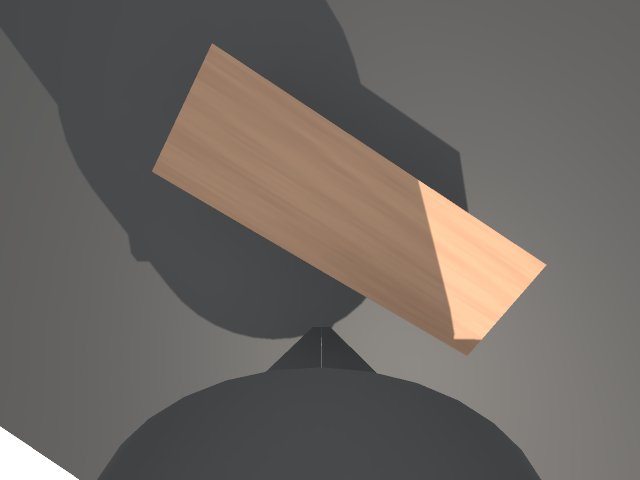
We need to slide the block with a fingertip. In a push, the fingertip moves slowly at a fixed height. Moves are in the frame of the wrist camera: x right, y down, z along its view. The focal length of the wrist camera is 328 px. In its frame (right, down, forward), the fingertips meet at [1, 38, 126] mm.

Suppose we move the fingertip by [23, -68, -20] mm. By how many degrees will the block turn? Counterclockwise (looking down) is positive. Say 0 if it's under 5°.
31
